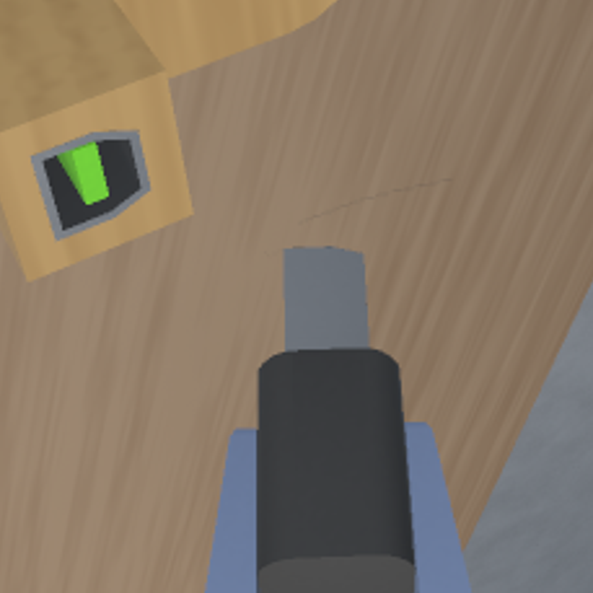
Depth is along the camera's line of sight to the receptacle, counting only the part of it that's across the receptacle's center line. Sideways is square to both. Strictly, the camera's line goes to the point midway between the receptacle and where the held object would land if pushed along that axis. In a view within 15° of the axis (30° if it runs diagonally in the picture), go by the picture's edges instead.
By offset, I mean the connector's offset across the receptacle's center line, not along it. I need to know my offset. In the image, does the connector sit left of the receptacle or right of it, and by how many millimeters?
Right of it, 12.4 mm
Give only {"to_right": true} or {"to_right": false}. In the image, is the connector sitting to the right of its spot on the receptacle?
{"to_right": true}
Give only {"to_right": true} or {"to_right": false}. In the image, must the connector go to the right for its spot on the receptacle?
{"to_right": false}
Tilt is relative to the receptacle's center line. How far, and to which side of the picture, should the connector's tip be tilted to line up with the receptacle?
27.0° to the left
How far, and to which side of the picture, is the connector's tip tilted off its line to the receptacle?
27.0° to the right
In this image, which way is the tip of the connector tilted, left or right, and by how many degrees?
Right, 27.0 degrees
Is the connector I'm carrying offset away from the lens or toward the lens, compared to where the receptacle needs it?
It's offset away from the lens.
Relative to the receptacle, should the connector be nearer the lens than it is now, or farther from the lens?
Nearer
